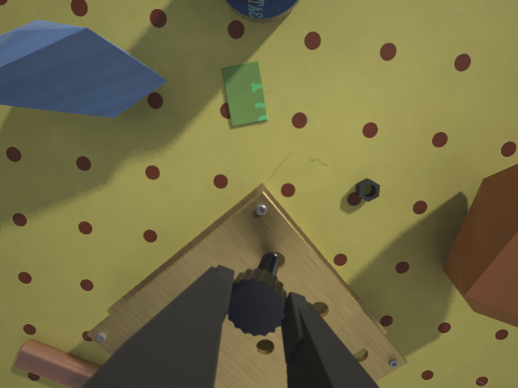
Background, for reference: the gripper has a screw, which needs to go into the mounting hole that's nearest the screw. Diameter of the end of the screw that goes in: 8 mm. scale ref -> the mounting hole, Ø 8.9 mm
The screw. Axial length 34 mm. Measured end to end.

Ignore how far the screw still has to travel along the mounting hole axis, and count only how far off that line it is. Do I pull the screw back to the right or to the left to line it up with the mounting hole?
right
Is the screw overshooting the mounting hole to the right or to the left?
left
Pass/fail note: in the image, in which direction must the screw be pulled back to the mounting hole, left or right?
Right
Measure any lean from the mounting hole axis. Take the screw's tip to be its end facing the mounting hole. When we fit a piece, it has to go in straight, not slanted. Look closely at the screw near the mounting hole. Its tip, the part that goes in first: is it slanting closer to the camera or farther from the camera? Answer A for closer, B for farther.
B
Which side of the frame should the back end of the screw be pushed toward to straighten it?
Right
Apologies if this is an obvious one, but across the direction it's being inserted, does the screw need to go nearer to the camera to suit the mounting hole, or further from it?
further
